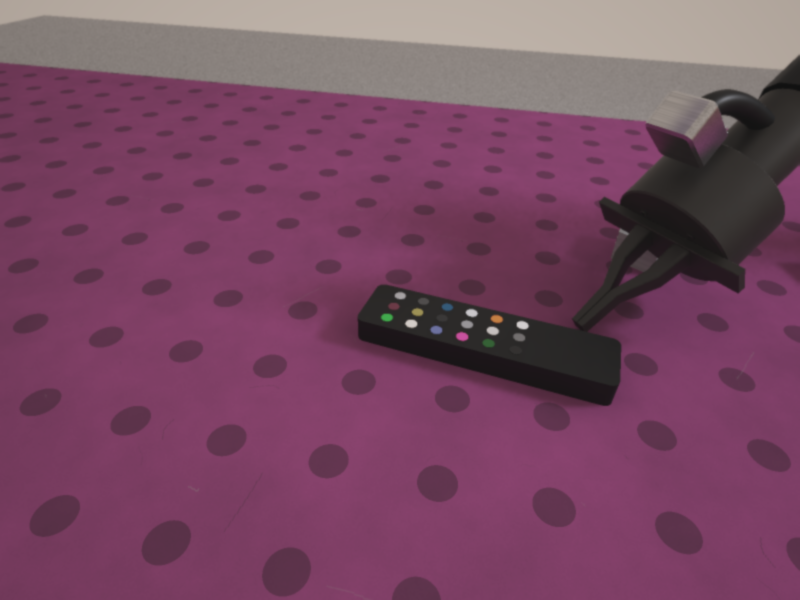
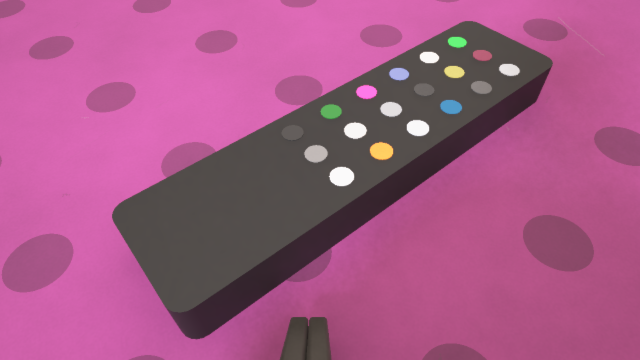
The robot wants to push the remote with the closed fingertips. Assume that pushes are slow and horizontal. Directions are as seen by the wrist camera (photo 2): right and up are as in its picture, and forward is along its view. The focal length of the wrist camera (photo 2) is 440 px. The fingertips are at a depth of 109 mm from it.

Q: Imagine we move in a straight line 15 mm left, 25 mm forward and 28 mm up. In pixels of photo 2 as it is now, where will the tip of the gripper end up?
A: [261, 215]

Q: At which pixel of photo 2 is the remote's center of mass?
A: [363, 143]

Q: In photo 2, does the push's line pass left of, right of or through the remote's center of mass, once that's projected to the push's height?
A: Left of it

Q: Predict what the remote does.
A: It slides, and turns clockwise by about 15° (seen from above).
